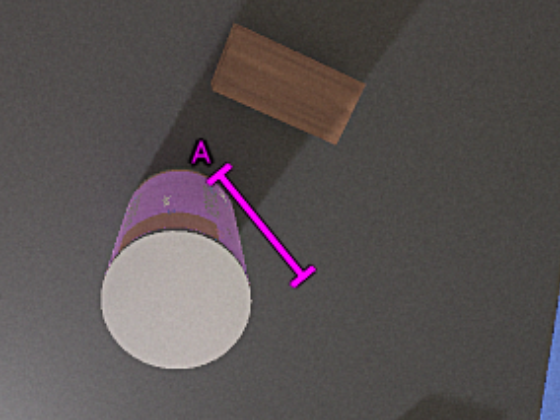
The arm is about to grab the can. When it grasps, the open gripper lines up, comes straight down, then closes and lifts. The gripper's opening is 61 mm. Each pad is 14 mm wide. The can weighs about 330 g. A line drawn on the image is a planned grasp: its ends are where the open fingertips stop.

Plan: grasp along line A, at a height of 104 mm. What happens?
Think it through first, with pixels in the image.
Open fingertips: [219, 174] and [303, 276]
Way in: clear.
Between the pads: nothing. They close 8 mm to the side of it.
Answer: The fingers miss it, and close on air.
